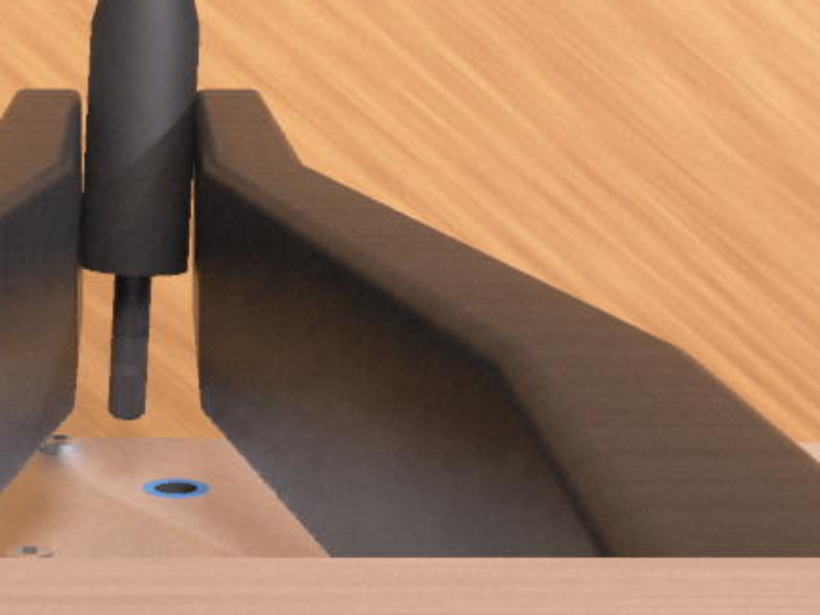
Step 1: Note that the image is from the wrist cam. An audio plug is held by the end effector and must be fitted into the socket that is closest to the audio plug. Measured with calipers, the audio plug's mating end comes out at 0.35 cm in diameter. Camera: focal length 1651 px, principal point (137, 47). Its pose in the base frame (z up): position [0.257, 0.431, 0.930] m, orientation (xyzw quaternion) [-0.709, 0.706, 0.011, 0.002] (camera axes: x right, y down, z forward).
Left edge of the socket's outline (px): (154, 488)
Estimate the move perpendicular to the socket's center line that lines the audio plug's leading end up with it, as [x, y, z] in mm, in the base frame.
[0.0, -4.7, -0.7]
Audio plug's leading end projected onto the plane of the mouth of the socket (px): (125, 490)
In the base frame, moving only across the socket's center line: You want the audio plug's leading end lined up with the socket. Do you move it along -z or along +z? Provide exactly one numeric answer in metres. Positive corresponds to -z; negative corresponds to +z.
0.001
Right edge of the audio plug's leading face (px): (139, 417)
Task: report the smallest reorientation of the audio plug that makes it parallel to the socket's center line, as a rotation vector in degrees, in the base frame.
[0, 0, 3]
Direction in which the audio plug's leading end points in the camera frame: [-0.05, 1.00, 0.01]
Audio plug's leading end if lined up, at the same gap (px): (176, 415)
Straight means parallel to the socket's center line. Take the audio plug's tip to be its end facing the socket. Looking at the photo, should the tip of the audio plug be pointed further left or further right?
It should be pointed further right.
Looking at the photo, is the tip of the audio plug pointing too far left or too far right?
It's pointing too far left.
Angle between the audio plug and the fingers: 102.5 degrees
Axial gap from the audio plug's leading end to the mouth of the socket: 0.007 m
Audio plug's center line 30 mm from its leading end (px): (142, 96)
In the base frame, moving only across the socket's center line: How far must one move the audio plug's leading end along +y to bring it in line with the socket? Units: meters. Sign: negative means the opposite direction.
-0.005
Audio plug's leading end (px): (126, 416)
